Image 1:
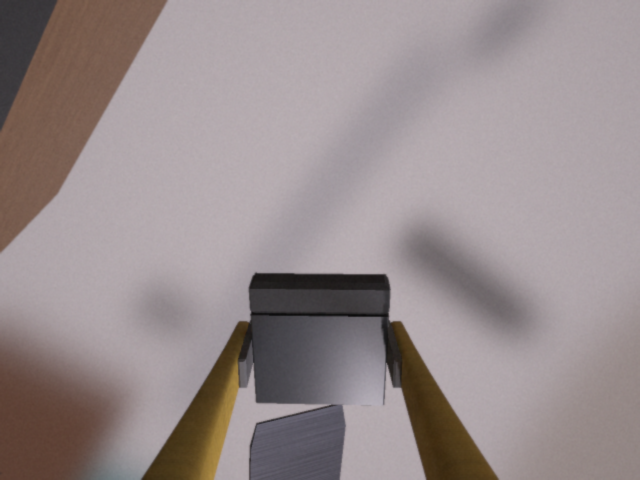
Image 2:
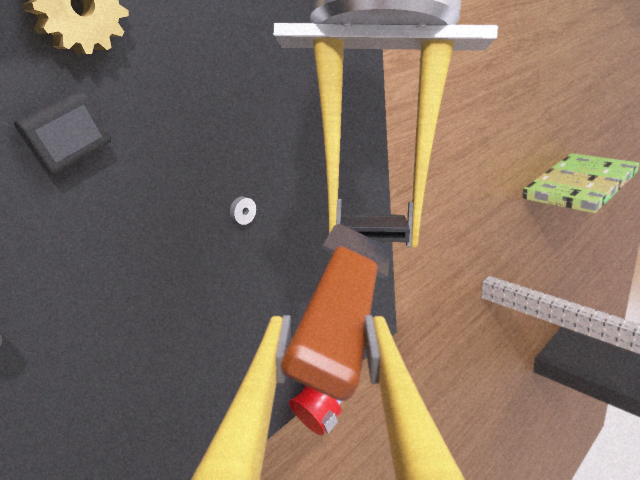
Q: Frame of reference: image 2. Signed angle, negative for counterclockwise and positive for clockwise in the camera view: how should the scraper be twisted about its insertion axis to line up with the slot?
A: -24°
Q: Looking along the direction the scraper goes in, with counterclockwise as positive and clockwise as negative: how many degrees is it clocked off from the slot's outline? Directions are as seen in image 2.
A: -24°
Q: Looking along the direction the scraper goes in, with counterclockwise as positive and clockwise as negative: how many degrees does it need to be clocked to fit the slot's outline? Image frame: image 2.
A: 24°
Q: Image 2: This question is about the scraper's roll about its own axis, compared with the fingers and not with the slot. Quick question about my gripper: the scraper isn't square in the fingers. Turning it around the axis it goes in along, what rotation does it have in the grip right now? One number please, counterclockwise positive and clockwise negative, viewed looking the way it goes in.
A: -24°
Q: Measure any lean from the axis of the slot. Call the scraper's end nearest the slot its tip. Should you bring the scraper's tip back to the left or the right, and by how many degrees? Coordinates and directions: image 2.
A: The left, 4°
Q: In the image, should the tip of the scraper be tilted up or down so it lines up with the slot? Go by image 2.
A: down
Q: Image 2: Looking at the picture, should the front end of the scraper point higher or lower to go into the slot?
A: lower
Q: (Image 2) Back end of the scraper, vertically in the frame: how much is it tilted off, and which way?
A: 2°, down
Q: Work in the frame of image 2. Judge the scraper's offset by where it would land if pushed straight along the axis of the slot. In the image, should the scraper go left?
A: No
